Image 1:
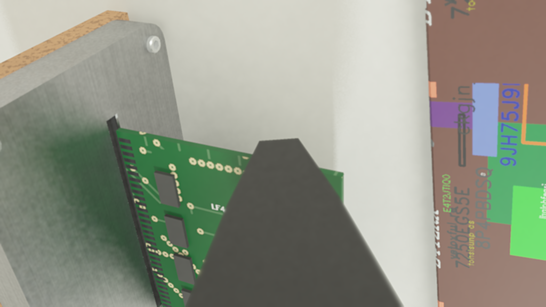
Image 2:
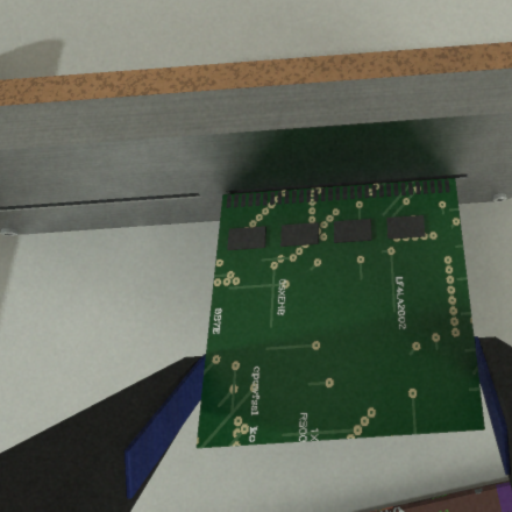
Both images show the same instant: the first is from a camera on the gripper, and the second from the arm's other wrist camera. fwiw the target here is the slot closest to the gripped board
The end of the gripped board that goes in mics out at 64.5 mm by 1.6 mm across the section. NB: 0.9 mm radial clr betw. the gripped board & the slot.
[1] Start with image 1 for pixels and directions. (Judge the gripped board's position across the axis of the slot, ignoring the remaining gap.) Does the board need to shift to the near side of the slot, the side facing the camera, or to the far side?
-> near

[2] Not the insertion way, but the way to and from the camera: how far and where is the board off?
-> 2 mm too far from the camera

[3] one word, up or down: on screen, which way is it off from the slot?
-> down

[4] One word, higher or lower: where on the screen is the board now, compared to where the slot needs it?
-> lower

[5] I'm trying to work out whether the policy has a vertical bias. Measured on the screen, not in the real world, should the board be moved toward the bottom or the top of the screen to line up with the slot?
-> Top
